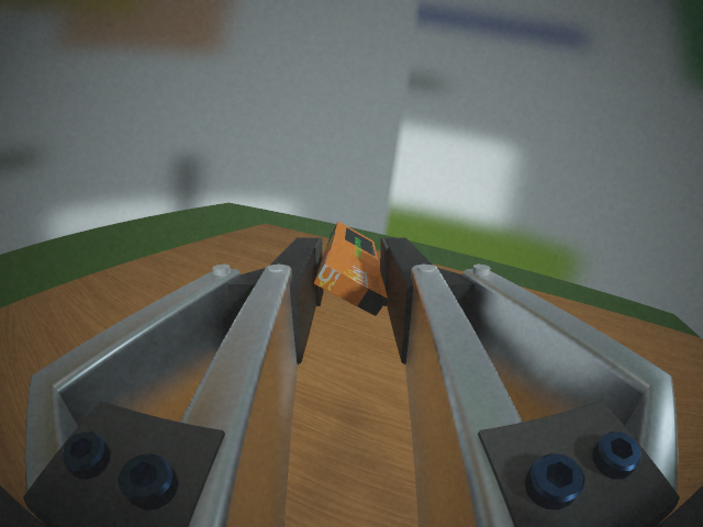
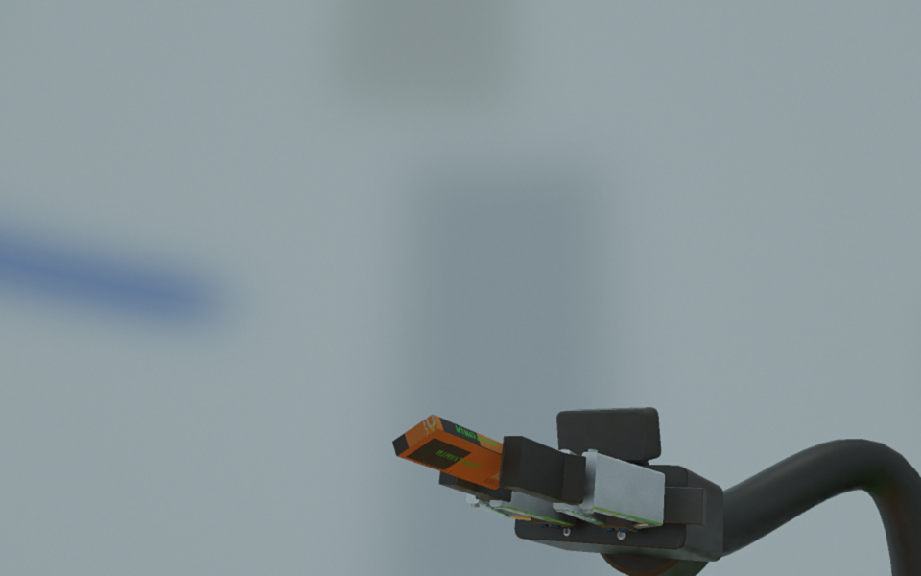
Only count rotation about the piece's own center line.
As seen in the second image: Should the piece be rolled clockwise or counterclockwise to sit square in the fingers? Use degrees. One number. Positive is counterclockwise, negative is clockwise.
-30

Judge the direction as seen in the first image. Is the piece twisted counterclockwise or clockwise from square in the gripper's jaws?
Clockwise

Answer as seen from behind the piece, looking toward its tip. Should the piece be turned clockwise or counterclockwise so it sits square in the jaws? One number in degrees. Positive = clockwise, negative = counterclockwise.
-30
